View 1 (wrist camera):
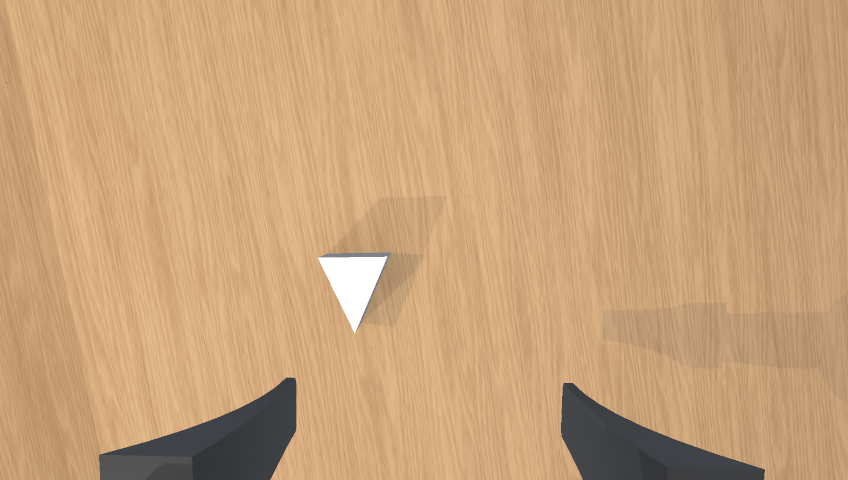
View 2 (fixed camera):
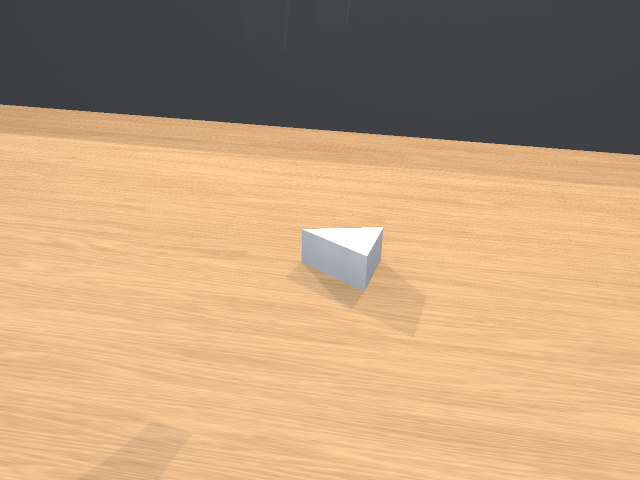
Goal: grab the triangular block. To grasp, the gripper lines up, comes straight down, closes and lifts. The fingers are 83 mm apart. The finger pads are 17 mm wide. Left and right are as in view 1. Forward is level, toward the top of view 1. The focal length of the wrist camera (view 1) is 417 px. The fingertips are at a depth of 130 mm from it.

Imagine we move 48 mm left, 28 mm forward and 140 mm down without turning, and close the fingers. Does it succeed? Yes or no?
Yes

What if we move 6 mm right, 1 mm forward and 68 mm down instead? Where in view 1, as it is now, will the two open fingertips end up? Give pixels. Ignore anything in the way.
[355, 333] and [530, 336]

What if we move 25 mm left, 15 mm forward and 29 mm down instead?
[254, 329] and [472, 333]

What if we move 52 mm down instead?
[334, 348] and [524, 351]

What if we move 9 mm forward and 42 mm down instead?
[328, 335] and [530, 338]

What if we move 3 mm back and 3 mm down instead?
[299, 407] and [558, 412]

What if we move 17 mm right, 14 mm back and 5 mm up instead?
[346, 456] and [620, 462]

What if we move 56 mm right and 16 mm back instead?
[474, 452] and [741, 458]
